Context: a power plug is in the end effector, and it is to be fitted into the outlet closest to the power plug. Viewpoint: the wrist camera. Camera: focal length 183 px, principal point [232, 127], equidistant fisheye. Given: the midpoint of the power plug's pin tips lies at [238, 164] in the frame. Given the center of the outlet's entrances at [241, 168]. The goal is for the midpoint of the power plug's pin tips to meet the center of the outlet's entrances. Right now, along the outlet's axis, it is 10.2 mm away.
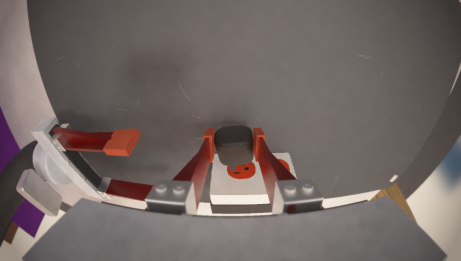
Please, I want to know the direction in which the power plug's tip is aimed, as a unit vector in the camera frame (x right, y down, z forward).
[0.12, 0.71, 0.69]
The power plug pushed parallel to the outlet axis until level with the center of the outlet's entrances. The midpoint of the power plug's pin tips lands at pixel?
[237, 170]
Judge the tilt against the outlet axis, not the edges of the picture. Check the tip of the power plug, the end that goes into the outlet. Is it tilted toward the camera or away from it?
Away from it
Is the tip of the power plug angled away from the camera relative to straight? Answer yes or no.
yes
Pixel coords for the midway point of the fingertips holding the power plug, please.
[234, 139]
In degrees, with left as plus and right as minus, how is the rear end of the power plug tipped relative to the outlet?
+6°
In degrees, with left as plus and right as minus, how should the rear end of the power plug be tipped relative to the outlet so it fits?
-6°
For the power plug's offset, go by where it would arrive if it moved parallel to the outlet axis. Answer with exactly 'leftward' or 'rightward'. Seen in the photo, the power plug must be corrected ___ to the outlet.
rightward
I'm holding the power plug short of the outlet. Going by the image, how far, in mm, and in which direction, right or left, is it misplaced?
3.9 mm, left
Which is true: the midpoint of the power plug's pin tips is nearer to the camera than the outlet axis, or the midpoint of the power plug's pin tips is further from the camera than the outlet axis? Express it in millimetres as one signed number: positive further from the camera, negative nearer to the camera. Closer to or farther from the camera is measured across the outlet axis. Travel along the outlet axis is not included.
-3.3
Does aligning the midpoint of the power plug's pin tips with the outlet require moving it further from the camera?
yes
